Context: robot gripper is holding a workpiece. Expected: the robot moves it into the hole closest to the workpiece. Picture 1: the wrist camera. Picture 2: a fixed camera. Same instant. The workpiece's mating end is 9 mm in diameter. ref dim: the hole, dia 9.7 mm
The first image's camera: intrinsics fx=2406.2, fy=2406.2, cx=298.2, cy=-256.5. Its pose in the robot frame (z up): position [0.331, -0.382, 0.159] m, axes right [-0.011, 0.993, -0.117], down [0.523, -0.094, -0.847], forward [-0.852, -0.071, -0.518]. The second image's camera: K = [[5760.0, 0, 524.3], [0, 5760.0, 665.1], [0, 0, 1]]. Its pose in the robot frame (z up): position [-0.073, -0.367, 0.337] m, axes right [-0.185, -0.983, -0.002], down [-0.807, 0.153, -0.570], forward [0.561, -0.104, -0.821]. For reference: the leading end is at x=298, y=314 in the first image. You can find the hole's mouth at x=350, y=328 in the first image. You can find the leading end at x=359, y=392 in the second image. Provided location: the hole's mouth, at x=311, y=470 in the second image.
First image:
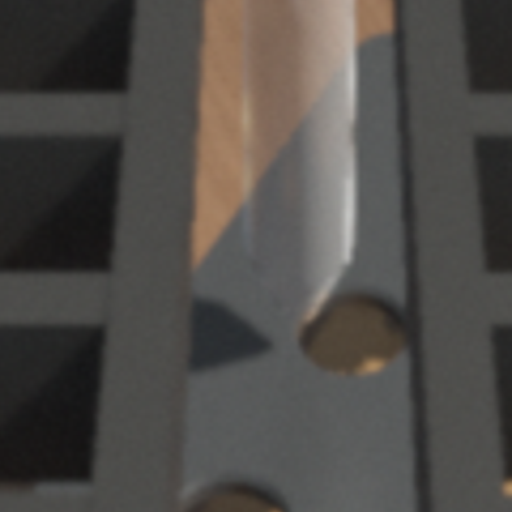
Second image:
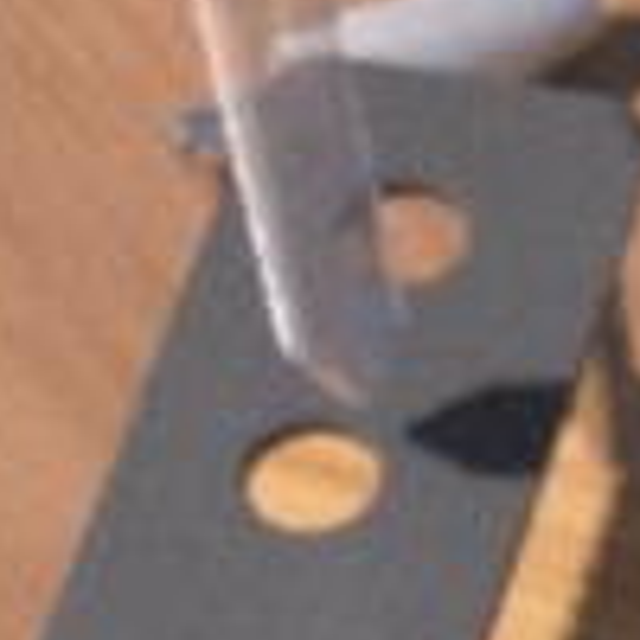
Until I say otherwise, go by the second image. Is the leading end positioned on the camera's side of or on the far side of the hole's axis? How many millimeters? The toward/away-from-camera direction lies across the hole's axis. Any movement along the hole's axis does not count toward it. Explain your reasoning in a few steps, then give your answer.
The second image: leading end at x=359, y=392, hole at x=311, y=470
The first image: leading end at x=298, y=314, hole at x=350, y=328
Let g be the gap along the axis, d the offset away from the second image's camera, and s the offset to the right in the second image
s ≈ 4.3 mm
In the second image it looks 4.9 mm out along the axis: 0.62 g + 0.78 d - 0.01 s = 4.9
In the first image it looks 1.4 mm out along the axis: 0.68 g - 0.73 d + 0.05 s = 1.4
Solving: g = 4.6 mm, d = 2.7 mm
Answer: far side, 2.7 mm
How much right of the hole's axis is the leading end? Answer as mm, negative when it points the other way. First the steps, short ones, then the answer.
Leading end at x=359, y=392, hole at x=311, y=470
Gap along the axis ≈ 4.7 mm
Pushed straight in, it lands at x=365, y=432
Its miss has a component of 59.5 px right
Scale that way ≈ 13.8 px/mm
Offset = 59.5 / 13.8 = 4.3 mm
Answer: +4.3
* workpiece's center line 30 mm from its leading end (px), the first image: x=298, y=52
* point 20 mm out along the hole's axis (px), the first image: x=342, y=163
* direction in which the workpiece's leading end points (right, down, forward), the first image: [0.00, 0.83, 0.55]
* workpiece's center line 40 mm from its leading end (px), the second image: x=271, y=22
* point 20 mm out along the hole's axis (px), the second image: x=281, y=294
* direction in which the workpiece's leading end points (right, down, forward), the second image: [0.12, 0.58, 0.81]
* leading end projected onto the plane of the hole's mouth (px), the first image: x=301, y=351
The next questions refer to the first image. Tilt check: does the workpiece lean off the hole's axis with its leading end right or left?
left
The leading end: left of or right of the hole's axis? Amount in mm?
left, 4.5 mm
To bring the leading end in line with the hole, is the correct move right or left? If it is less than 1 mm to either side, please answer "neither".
right
